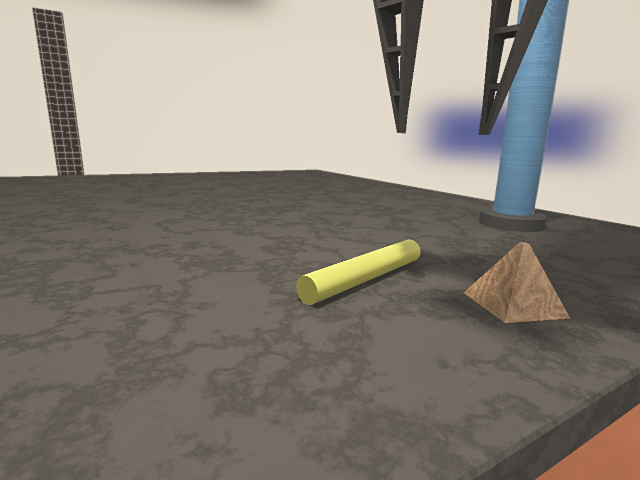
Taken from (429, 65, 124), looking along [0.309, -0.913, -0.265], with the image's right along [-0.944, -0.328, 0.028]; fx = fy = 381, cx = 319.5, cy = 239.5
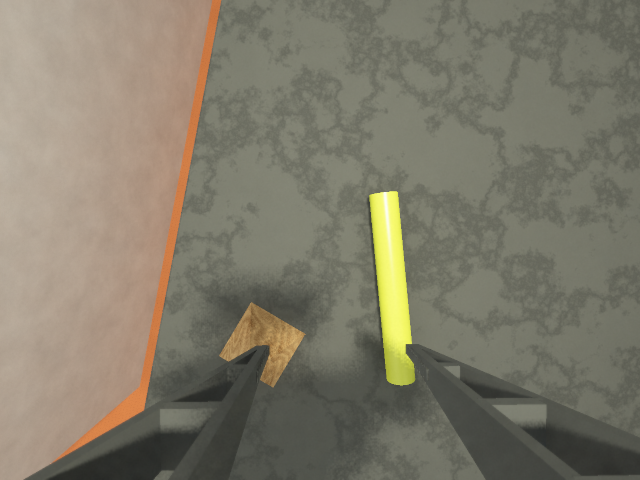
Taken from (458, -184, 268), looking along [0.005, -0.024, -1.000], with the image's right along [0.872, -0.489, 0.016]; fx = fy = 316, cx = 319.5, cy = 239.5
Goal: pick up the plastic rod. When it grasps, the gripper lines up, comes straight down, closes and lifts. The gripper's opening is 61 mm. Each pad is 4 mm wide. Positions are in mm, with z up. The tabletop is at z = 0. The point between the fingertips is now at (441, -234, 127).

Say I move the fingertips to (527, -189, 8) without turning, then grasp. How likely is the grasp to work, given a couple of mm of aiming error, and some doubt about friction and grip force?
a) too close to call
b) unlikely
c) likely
c

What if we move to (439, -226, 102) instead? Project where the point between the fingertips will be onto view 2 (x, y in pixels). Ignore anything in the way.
(323, 320)

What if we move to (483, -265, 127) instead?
(451, 362)

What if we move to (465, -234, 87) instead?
(368, 303)

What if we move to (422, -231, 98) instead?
(301, 343)
